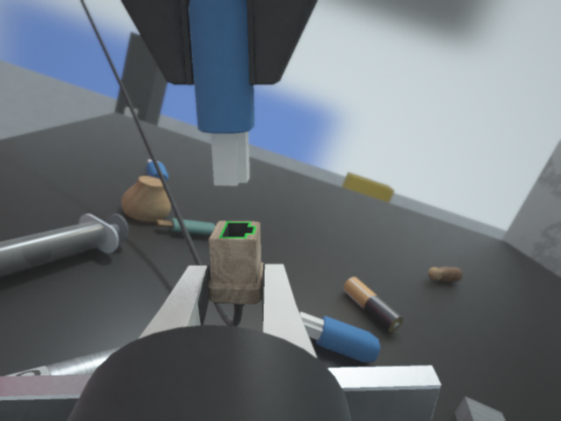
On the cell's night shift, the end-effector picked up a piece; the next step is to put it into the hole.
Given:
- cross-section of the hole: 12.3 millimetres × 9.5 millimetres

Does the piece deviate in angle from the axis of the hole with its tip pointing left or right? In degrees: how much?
0 degrees
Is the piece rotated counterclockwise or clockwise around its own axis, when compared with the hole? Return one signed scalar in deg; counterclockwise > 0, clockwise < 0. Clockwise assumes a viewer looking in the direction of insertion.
-2
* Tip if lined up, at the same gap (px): (233, 172)
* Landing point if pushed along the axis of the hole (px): (232, 241)
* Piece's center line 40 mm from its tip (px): (222, 30)
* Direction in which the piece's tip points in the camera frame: [0.00, 0.94, 0.35]
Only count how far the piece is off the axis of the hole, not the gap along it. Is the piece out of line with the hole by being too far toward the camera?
Yes
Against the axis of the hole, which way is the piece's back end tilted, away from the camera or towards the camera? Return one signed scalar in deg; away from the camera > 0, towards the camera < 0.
0
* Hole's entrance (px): (235, 229)
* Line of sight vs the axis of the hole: 67 degrees
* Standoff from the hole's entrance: 20 mm
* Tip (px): (229, 180)
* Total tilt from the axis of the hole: 0 degrees
